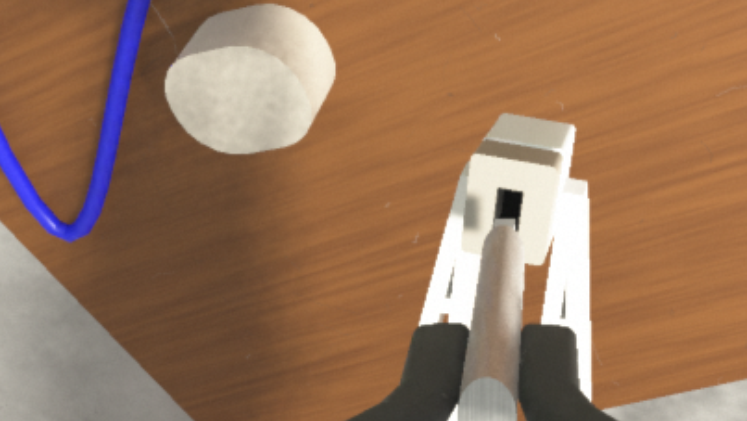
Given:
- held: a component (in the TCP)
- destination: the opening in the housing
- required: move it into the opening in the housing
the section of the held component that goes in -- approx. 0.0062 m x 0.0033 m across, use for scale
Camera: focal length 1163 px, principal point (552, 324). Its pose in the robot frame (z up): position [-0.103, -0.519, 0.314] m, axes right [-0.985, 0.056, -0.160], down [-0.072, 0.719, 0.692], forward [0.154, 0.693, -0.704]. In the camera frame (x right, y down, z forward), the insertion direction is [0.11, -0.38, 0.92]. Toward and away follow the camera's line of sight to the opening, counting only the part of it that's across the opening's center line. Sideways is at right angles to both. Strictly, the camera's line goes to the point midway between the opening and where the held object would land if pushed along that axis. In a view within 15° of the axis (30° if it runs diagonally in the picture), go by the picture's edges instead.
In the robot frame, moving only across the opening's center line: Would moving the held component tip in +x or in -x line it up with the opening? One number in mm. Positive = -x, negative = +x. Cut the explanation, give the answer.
-0.9

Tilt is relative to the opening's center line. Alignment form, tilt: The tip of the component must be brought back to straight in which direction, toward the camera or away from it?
The tip must be brought back 3° toward the camera.

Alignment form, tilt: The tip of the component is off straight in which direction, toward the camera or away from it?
The tip is off straight by 3° away from the camera.

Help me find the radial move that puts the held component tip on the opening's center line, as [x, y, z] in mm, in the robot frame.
[0.9, -1.5, -0.6]

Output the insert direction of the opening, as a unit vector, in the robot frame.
[0.06, 0.37, -0.93]

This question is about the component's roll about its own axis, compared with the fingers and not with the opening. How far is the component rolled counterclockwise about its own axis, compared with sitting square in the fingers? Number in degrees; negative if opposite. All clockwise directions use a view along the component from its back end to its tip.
0

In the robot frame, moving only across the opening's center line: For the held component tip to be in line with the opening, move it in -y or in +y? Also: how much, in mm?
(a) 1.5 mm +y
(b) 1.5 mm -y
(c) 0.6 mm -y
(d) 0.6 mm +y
b

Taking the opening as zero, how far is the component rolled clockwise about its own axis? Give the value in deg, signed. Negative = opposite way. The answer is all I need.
-7

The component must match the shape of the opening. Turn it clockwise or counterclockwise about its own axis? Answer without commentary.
clockwise

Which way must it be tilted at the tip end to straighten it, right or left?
right

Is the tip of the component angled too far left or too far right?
Too far left

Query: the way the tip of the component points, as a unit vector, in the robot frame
[0.17, 0.36, -0.92]

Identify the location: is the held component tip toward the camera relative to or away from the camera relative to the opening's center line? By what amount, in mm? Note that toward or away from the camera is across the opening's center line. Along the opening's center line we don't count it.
away, 1.1 mm
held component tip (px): (505, 236)
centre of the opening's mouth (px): (507, 210)
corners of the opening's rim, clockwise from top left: (498, 188), (522, 192), (517, 232), (493, 228)
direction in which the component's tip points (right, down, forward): [-0.01, -0.39, 0.92]
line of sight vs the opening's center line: 19 deg
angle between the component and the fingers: 0 deg
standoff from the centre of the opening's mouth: 8.8 mm
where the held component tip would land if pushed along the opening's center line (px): (513, 220)
